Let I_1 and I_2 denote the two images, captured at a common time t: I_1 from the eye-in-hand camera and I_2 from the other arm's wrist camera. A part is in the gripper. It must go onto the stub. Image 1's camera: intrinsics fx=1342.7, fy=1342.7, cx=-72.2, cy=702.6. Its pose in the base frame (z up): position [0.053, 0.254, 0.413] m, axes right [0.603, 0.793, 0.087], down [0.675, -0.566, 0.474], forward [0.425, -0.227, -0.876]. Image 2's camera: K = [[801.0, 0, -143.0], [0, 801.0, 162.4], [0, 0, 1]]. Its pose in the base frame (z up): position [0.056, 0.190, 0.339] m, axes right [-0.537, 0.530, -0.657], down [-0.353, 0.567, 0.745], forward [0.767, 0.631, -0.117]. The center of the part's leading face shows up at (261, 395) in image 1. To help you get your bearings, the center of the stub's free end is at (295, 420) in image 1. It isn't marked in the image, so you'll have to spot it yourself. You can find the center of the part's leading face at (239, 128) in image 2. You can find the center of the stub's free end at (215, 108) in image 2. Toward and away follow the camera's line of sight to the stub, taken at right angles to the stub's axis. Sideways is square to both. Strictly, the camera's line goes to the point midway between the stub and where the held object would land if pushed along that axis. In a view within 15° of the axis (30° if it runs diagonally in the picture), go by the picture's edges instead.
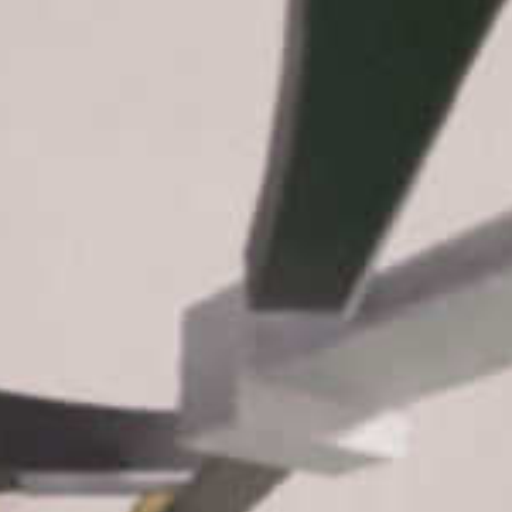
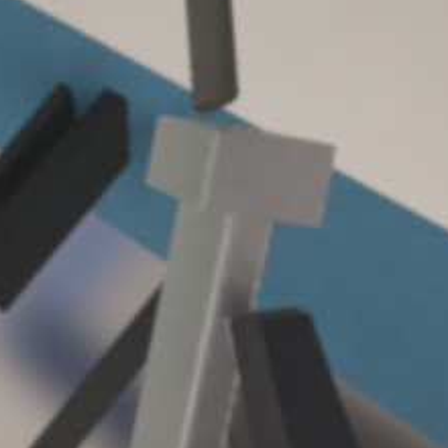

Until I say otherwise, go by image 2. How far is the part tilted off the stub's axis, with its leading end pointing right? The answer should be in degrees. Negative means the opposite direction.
14

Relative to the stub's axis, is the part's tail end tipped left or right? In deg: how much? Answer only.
14° left

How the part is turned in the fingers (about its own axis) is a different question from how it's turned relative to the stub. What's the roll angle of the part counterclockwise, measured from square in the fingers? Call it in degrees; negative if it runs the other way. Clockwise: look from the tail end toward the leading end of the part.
-4

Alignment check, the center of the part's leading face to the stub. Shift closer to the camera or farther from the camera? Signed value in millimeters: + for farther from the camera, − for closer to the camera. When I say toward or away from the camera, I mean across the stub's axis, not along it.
4

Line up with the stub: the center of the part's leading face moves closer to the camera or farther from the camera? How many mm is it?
4 mm farther

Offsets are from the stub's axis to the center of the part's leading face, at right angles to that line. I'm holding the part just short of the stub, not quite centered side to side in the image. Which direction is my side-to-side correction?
Leftward.

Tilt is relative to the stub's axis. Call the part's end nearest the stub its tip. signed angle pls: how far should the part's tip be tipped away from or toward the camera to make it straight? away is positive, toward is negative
+11°
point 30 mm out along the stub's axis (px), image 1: (481, 236)
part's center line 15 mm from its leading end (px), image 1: (384, 345)
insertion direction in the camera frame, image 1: [-0.17, 0.23, 0.96]
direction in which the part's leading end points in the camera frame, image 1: [-0.42, 0.05, 0.91]
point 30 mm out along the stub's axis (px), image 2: (234, 372)
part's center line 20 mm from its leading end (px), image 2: (203, 302)
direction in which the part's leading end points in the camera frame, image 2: [0.14, -0.98, -0.14]
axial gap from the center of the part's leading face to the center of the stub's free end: 3 mm
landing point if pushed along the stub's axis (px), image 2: (237, 99)
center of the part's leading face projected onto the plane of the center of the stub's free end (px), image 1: (246, 411)

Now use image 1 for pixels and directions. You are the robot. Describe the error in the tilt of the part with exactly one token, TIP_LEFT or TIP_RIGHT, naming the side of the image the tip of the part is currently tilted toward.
TIP_LEFT
